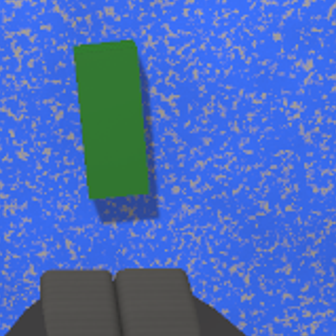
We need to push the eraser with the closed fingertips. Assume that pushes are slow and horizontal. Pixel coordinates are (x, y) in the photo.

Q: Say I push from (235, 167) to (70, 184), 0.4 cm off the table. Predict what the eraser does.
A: It slides, and turns clockwise by about 55° (seen from above).
